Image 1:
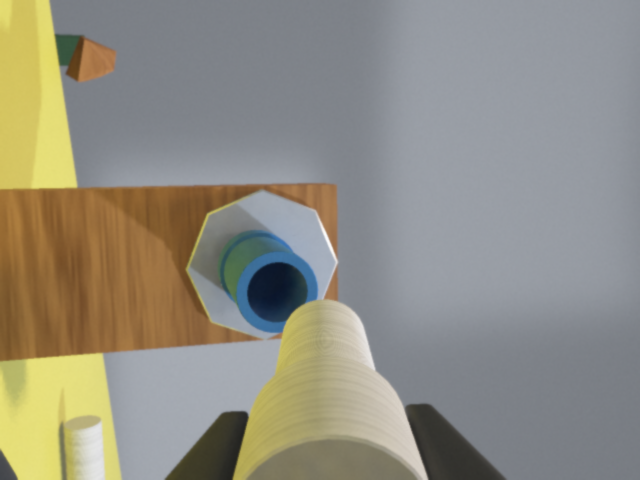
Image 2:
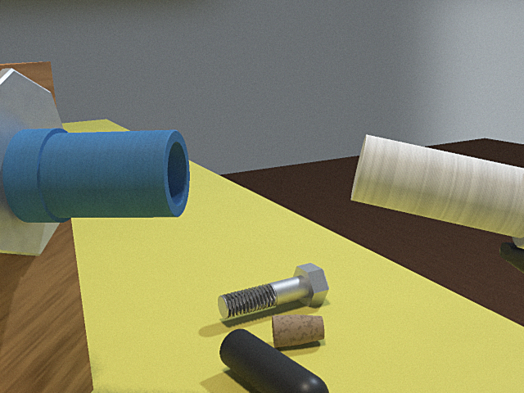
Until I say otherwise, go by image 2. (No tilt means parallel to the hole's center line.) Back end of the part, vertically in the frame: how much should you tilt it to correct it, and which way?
13.4°, up
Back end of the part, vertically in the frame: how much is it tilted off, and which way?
13.4°, down
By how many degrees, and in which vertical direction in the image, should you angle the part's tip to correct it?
13.4° down
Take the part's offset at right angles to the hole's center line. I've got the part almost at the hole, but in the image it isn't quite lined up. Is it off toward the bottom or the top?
top
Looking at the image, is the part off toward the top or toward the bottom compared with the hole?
It's off toward the top of the image.
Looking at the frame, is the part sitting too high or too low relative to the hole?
Too high
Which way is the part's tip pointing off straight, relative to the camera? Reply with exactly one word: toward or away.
toward
